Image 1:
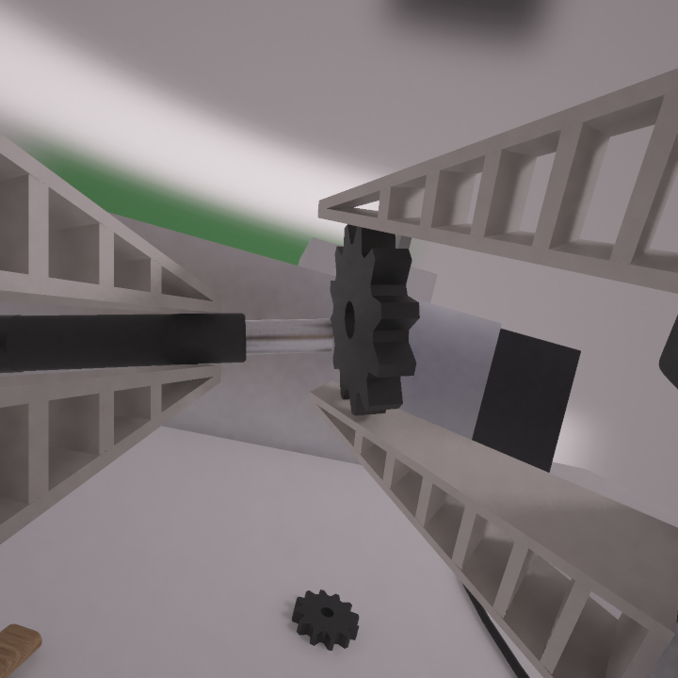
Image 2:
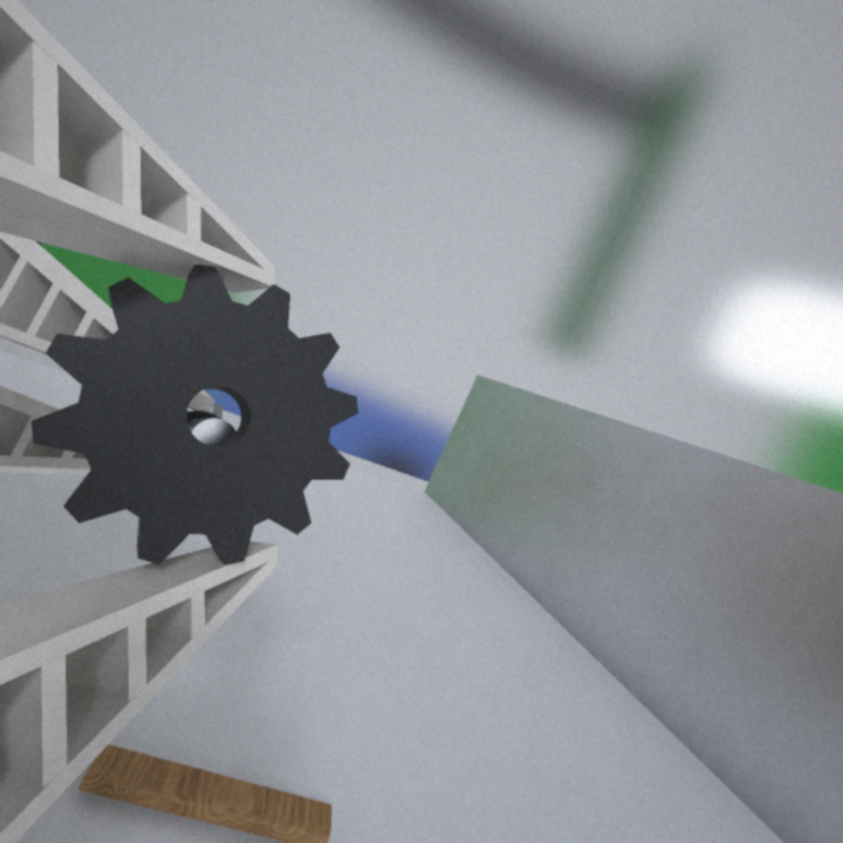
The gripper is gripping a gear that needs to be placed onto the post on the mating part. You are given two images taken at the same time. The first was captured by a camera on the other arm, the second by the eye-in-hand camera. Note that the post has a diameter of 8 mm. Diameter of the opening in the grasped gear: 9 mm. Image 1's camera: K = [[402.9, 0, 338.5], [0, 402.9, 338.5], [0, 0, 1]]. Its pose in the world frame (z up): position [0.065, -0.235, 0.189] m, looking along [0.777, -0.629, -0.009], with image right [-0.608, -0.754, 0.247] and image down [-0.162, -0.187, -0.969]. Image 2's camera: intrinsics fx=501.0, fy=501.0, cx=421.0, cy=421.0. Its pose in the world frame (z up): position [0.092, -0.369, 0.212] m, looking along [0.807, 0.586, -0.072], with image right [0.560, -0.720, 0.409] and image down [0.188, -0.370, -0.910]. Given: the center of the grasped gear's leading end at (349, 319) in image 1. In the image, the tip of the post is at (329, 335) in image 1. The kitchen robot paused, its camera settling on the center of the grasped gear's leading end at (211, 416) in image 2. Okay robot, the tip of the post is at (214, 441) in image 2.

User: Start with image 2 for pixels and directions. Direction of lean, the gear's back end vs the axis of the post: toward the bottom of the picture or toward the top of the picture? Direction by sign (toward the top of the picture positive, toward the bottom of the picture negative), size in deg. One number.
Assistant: 0

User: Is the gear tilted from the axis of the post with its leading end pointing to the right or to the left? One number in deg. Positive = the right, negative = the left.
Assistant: 0

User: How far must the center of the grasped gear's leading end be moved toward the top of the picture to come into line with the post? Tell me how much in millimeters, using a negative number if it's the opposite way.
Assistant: -4.3

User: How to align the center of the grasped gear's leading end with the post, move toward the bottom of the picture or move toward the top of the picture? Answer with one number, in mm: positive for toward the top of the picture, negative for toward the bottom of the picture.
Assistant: -4.3
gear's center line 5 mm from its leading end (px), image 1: (369, 319)
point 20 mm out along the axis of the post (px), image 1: (406, 333)
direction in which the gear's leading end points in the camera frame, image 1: [-0.97, 0.03, -0.23]
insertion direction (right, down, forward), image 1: [-0.97, 0.03, -0.24]
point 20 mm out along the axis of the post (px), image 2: (238, 448)
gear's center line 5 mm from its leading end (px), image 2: (216, 416)
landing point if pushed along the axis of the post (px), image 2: (207, 416)
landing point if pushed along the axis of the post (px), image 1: (331, 320)

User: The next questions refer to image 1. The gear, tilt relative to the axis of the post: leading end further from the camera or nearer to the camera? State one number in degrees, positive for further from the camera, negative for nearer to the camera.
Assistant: 0

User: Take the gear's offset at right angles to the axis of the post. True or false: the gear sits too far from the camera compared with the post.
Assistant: False

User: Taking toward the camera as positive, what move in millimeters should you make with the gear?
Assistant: -2.6 mm

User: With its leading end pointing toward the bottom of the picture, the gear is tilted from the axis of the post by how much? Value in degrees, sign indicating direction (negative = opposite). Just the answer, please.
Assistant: 0
